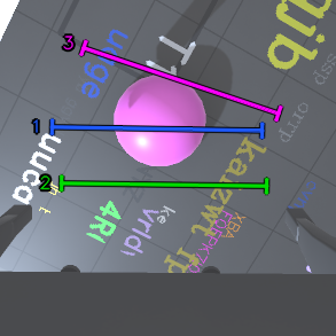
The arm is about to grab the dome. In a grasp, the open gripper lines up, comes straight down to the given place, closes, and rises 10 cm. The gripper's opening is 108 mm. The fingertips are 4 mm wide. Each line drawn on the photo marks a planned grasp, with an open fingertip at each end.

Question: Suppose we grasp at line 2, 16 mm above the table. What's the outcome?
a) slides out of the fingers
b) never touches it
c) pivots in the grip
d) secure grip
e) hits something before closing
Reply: b
